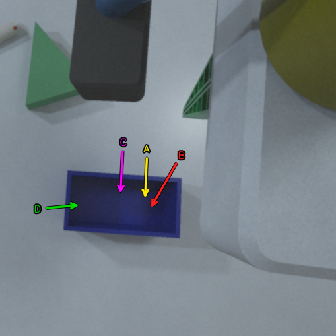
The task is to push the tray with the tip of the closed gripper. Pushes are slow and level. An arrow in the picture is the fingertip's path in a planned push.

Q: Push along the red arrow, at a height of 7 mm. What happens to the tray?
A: It slides, and turns clockwise by about 30° (seen from above).
